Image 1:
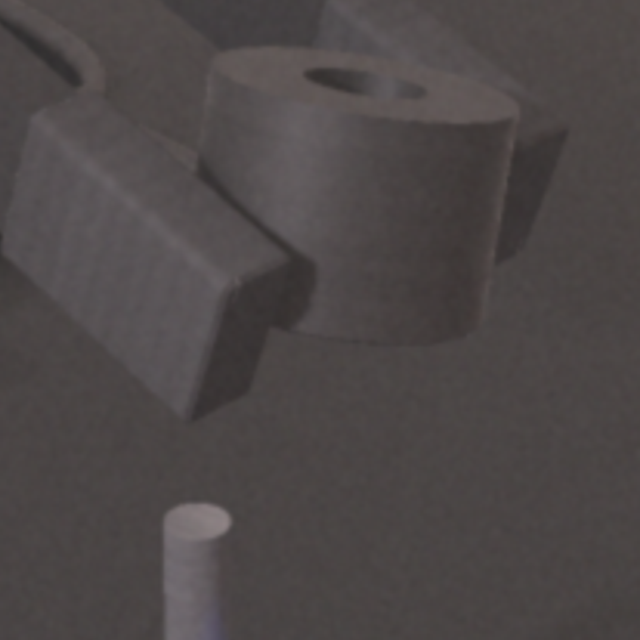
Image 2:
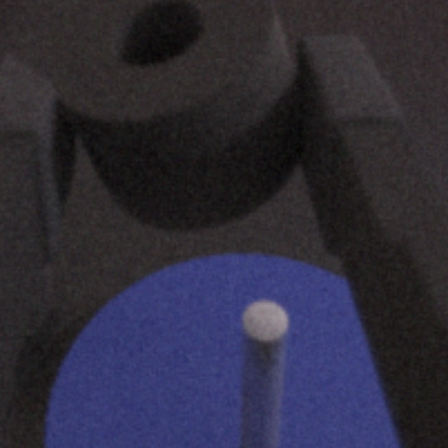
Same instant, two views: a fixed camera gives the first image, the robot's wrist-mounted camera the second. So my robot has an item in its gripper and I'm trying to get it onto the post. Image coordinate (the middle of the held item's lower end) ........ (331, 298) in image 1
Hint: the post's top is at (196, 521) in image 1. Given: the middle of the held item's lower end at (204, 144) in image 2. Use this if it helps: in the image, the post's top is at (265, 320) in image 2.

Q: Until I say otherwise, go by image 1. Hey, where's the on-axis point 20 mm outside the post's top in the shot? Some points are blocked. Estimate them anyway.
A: (194, 349)

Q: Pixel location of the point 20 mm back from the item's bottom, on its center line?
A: (363, 98)

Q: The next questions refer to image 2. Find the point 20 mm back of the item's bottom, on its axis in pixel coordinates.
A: (161, 40)

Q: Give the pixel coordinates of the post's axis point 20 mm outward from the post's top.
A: (269, 231)

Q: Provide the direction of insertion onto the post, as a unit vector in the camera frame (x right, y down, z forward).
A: [0.02, 0.79, 0.62]

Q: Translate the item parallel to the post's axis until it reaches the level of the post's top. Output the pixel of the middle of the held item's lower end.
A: (205, 266)

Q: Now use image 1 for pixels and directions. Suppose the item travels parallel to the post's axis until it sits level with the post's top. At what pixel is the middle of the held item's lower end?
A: (328, 528)

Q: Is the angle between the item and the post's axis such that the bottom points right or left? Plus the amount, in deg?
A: Left, 8°

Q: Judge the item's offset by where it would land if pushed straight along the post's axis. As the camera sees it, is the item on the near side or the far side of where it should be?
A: the near side

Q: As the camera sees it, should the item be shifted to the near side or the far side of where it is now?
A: the far side

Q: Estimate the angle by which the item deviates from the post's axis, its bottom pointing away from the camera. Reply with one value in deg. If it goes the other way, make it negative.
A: -13

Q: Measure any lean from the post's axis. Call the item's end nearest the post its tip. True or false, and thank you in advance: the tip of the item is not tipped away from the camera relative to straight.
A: True
